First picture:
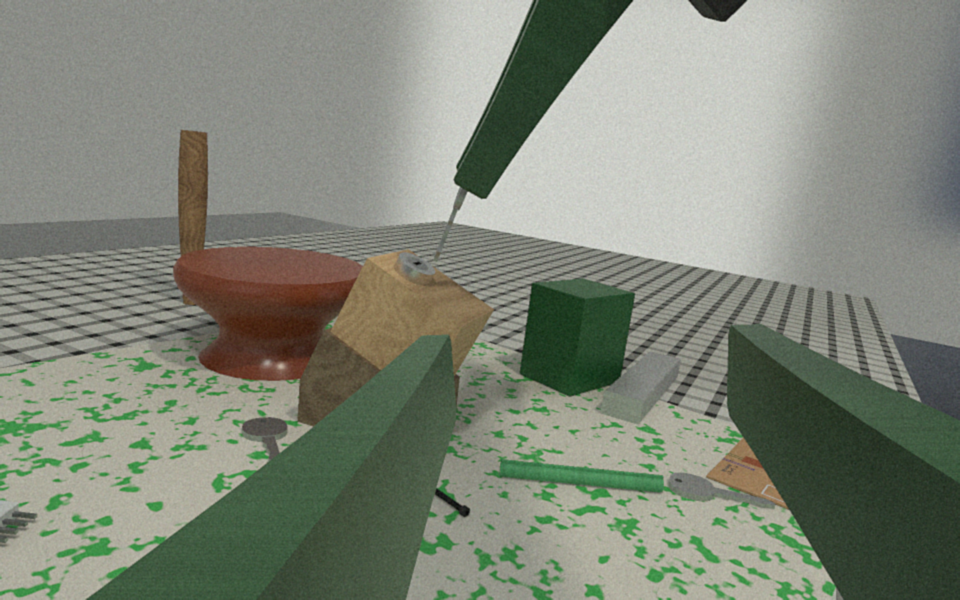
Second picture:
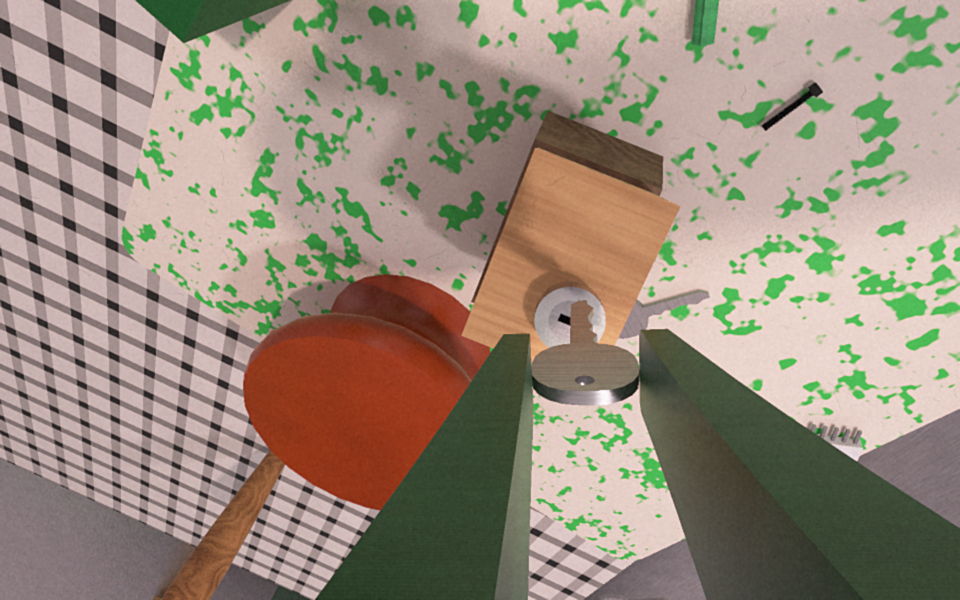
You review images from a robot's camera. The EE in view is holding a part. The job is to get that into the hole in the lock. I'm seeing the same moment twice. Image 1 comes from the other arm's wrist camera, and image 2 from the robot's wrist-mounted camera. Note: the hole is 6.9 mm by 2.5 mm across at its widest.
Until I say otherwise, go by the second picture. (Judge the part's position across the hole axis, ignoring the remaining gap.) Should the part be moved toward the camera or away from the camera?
away from the camera
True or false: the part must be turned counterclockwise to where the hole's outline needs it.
False
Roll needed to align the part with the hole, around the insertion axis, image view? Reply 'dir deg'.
cw 25
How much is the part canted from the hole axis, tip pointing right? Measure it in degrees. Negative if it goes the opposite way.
3
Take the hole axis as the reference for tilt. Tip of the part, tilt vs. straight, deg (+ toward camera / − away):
6°
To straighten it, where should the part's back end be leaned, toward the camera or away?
It should be leaned toward the camera.
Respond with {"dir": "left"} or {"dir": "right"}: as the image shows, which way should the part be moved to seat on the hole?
{"dir": "left"}
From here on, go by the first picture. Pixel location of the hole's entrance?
(417, 263)
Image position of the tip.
(435, 260)
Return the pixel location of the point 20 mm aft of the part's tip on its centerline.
(449, 225)
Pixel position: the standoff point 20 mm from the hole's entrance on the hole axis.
(434, 230)
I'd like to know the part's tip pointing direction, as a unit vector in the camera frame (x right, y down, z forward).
[-0.38, 0.87, 0.32]
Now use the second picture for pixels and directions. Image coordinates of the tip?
(583, 303)
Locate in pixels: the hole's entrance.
(569, 321)
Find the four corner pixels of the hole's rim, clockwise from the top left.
(560, 313), (582, 321), (579, 329), (557, 320)
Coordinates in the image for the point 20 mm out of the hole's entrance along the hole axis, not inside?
(572, 343)
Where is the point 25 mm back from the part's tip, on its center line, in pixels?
(583, 341)
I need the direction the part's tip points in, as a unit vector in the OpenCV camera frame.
[0.14, -0.35, 0.92]
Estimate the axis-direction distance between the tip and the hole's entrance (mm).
7.0 mm
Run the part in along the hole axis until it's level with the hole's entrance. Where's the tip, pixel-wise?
(581, 297)
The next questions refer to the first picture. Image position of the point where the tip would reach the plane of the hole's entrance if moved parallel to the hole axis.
(428, 271)
